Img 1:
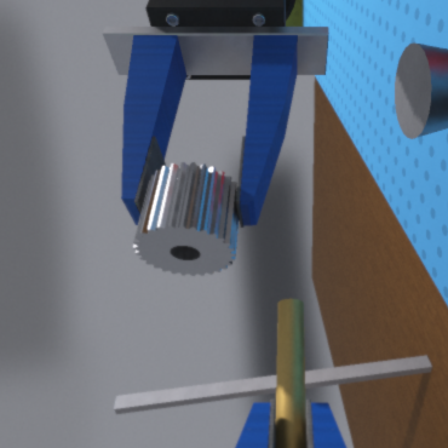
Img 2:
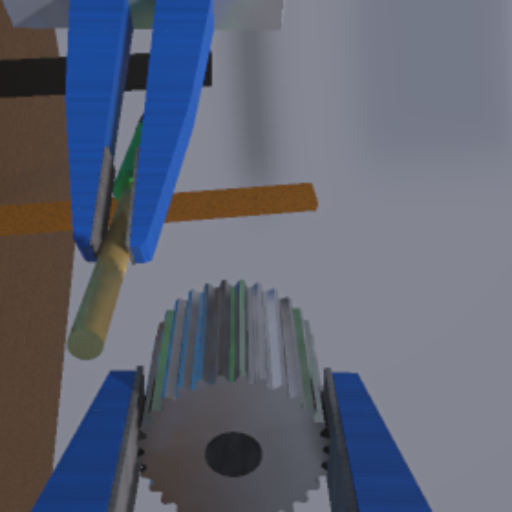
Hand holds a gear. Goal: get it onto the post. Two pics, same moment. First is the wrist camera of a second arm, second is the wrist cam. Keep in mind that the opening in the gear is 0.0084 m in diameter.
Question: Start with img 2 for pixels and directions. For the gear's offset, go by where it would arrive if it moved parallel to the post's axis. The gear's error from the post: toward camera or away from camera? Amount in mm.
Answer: Toward camera, 14.2 mm.
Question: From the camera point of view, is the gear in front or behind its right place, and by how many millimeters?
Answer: In front, 14.2 mm
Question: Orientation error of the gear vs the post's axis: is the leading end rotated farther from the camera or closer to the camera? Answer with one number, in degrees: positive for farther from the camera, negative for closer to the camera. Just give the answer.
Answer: 0.0
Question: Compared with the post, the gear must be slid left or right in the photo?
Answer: Left
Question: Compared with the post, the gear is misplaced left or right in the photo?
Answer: Right
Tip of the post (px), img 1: [290, 304]
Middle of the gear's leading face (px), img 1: [185, 253]
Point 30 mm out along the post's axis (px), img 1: [290, 216]
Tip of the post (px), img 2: [85, 345]
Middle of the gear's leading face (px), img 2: [234, 347]
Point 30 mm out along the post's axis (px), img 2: [39, 484]
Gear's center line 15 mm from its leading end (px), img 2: [233, 417]
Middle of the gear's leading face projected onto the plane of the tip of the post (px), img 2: [234, 306]
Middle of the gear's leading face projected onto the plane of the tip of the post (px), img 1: [179, 290]
